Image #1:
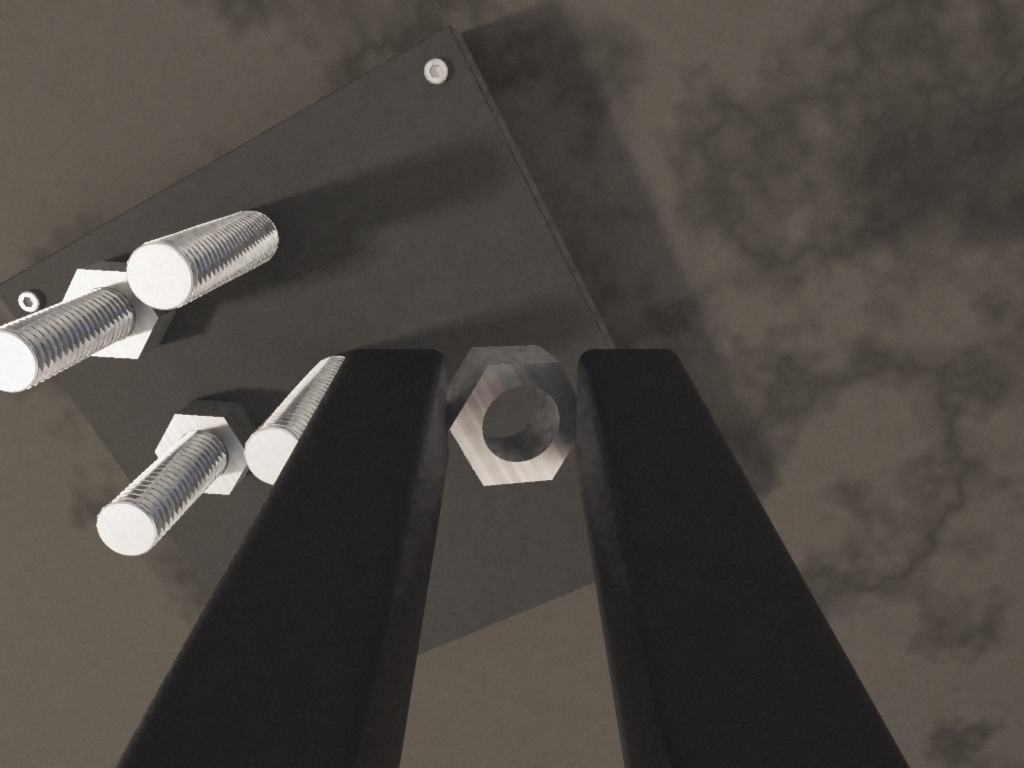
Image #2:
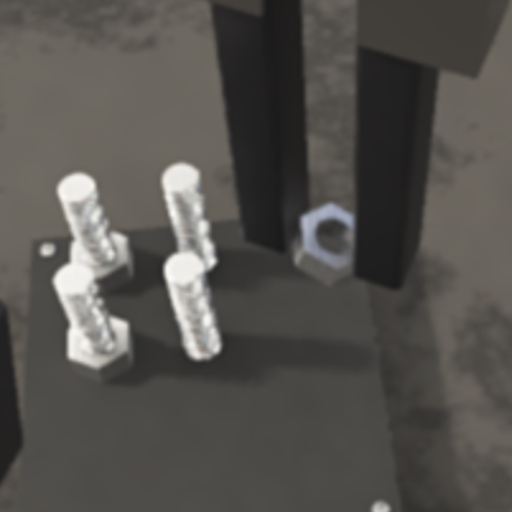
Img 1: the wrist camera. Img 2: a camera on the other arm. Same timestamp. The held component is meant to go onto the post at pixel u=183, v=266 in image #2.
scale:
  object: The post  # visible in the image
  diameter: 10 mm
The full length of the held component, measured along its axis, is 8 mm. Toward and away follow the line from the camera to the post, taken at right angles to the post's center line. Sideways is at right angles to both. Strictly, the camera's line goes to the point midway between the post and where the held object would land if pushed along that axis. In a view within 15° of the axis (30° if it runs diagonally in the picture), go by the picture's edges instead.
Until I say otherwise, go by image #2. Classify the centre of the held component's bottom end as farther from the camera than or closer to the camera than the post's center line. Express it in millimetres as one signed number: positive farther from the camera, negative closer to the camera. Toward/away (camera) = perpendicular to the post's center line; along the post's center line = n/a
-7.6
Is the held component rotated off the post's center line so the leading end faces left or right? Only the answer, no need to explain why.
left
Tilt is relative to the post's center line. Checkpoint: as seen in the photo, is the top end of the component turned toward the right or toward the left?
right
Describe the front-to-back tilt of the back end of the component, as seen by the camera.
Leaning toward the camera
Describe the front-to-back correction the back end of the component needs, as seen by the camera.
Leaning away from the camera
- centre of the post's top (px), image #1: (275, 457)
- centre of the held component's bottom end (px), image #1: (502, 402)
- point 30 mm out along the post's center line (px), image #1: (190, 562)
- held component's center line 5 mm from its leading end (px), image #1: (513, 415)
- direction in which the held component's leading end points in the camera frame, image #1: [-0.30, -0.30, 0.91]
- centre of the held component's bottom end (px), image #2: (324, 252)
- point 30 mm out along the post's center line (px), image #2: (164, 190)
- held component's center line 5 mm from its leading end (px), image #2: (330, 242)
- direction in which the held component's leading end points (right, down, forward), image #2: [-0.31, 0.41, 0.86]
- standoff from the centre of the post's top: 6.9 mm
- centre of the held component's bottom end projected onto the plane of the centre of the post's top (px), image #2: (325, 268)
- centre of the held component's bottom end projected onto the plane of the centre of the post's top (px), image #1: (505, 386)
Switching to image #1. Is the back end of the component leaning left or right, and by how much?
Right, 18°
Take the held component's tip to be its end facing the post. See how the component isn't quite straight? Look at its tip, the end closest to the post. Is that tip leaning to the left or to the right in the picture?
Left
